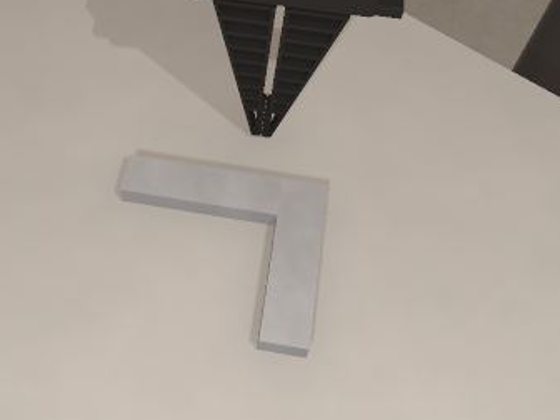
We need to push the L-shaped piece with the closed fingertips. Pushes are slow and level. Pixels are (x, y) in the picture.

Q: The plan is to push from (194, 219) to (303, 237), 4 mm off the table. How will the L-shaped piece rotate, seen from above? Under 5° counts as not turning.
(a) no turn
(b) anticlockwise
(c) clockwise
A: a
